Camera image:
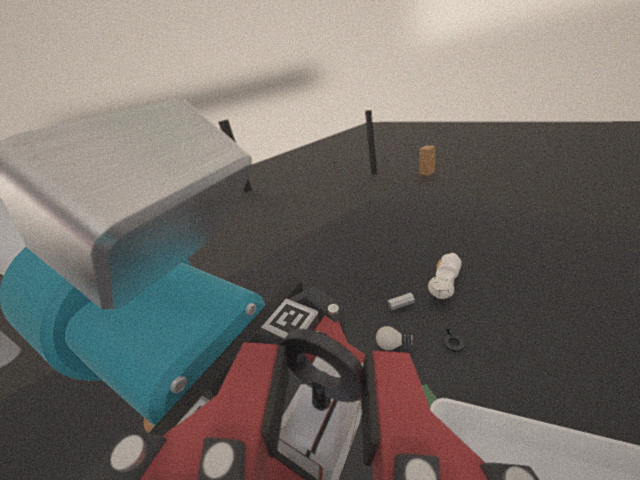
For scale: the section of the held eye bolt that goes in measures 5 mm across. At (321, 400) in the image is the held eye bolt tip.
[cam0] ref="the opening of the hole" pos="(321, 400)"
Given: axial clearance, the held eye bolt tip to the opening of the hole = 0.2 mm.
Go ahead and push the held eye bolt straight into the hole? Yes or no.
Yes. It's lined up and straight, so slide it straight in.
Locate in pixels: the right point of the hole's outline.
(331, 400)
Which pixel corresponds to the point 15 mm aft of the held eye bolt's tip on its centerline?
(321, 372)
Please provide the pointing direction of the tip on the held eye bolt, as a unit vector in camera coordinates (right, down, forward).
[0.00, 0.79, 0.61]
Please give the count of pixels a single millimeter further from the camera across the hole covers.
4.0
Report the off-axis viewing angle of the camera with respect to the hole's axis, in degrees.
22
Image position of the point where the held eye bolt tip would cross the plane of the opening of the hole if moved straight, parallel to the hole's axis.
(321, 400)
